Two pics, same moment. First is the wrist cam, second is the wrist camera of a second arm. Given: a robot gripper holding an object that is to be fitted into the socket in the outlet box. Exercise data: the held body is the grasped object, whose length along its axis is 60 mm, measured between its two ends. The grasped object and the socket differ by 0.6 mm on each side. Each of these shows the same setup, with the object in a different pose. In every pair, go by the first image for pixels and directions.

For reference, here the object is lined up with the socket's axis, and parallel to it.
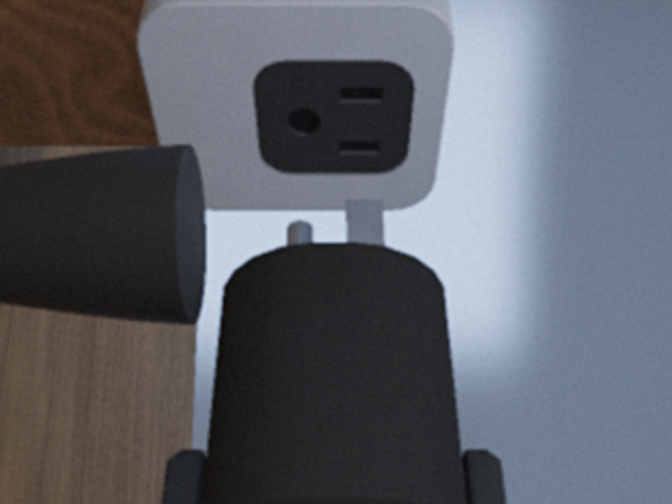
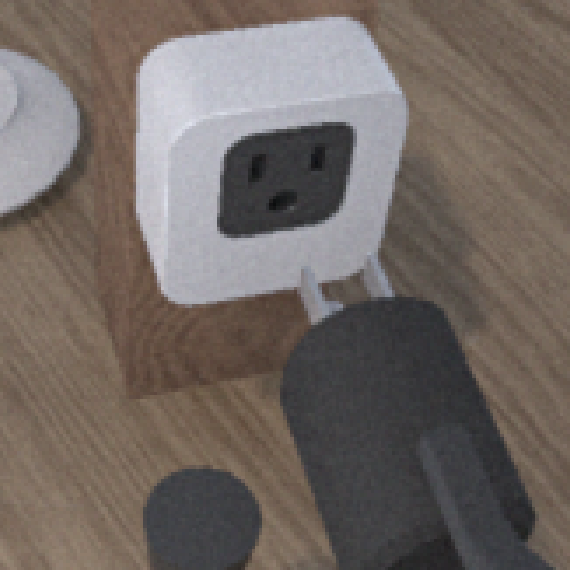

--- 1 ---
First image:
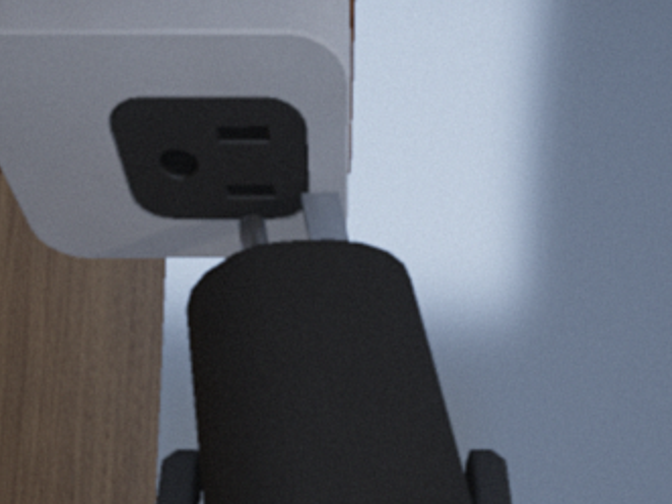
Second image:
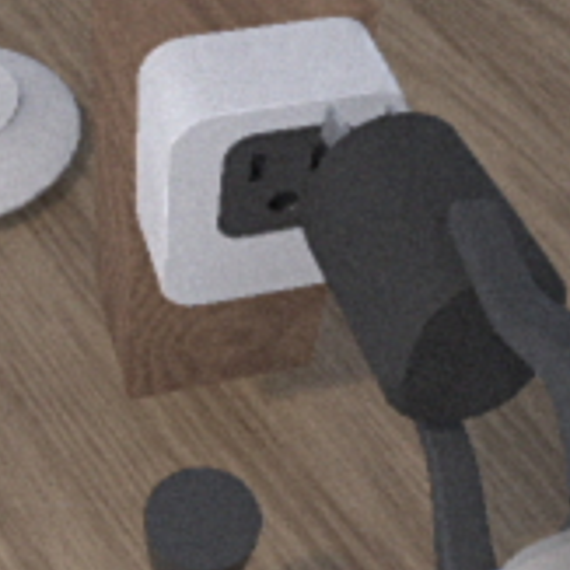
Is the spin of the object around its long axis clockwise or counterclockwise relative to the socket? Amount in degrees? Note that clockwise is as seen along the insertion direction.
clockwise, 8°
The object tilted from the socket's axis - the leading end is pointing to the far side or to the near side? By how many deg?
far side, 2°
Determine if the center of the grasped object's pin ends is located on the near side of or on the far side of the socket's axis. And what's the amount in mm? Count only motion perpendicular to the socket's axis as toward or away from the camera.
far side, 10 mm
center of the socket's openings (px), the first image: (214, 164)
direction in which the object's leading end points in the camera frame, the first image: [-0.17, -0.84, 0.51]

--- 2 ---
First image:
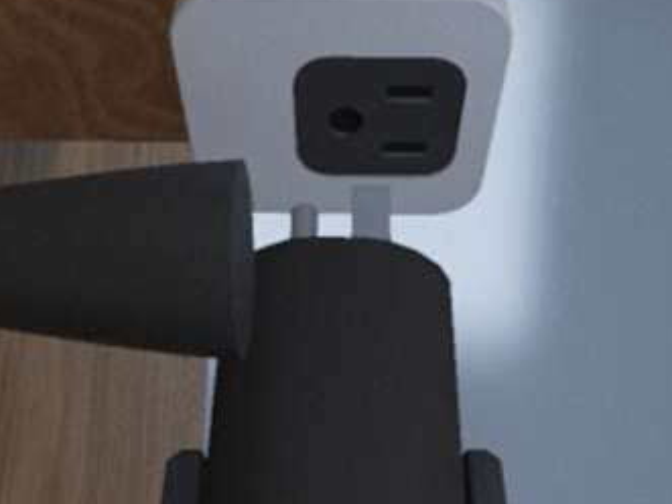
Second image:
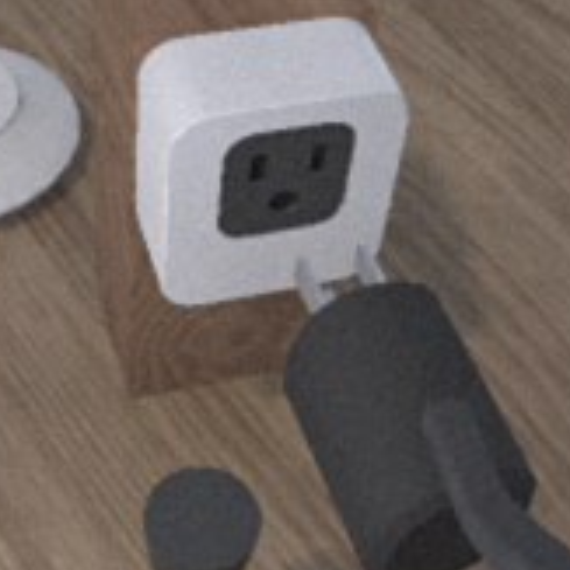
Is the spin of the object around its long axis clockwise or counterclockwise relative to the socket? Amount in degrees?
0°
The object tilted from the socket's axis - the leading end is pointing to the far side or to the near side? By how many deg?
near side, 4°
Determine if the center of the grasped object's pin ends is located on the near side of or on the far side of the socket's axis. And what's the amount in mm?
far side, 2 mm
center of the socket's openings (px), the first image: (377, 122)
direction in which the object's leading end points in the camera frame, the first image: [0.02, -0.87, 0.49]

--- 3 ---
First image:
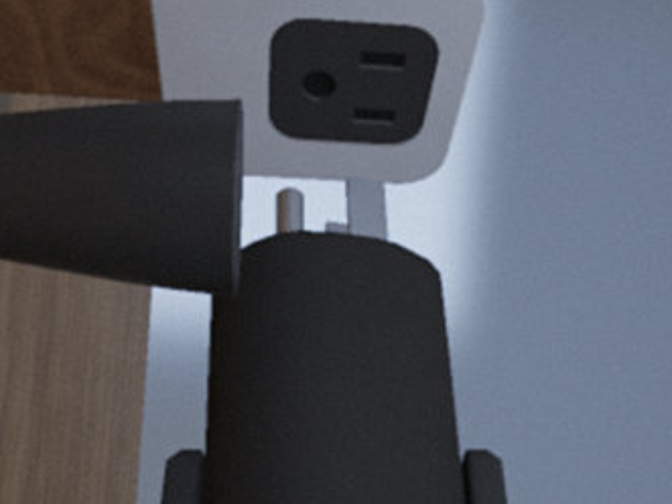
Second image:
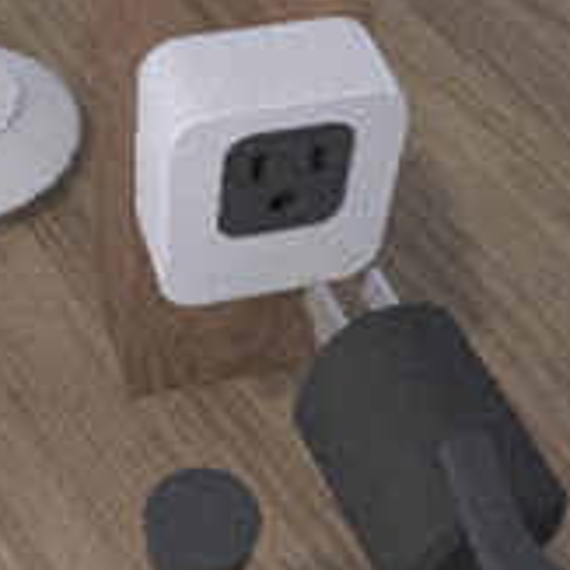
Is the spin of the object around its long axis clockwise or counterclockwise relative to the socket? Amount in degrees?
clockwise, 11°
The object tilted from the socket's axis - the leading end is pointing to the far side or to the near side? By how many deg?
near side, 7°
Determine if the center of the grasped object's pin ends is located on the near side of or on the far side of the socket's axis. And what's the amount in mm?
0 mm
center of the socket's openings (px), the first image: (350, 87)
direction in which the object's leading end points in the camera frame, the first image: [-0.03, -0.91, 0.42]

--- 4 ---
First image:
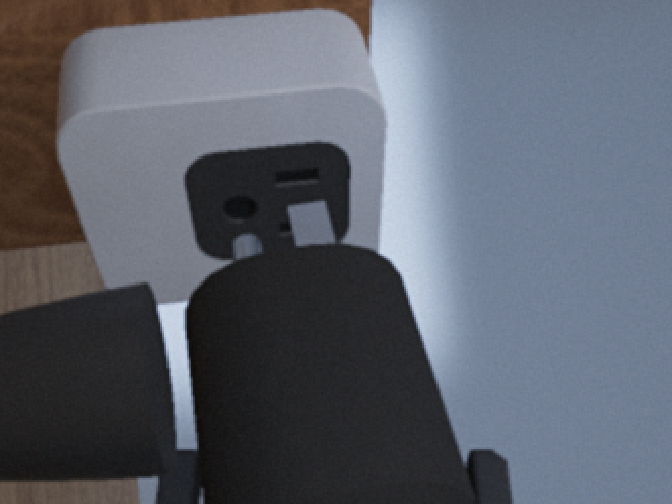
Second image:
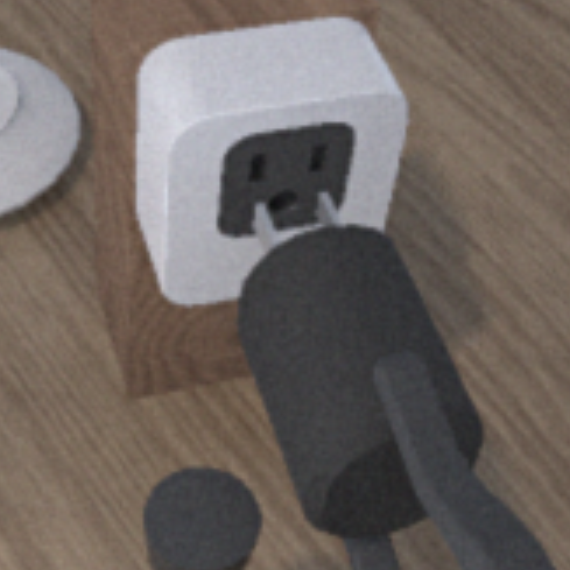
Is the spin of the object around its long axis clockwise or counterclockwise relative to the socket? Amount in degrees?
counterclockwise, 1°
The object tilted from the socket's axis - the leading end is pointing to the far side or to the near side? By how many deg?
0°
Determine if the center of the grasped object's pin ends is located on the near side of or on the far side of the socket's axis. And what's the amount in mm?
near side, 4 mm
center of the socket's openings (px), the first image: (270, 206)
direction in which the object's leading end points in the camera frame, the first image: [-0.19, -0.79, 0.58]

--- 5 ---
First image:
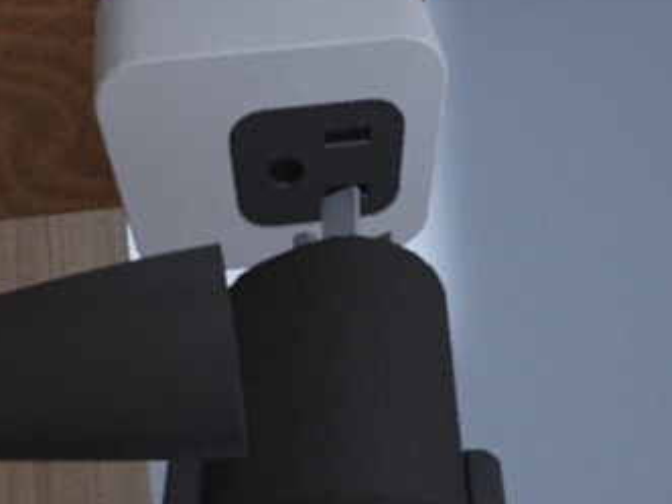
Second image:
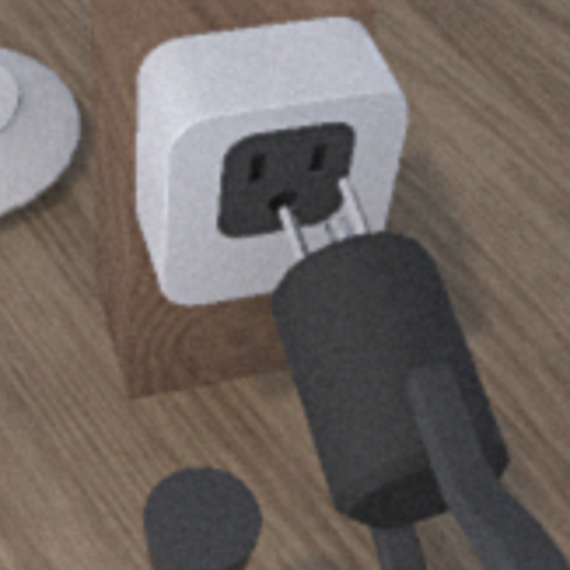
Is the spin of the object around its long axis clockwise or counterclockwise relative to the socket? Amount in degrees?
counterclockwise, 31°
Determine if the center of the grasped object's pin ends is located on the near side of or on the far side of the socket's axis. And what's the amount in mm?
far side, 5 mm
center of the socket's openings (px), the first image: (318, 168)
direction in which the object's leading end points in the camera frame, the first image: [0.00, -0.83, 0.56]
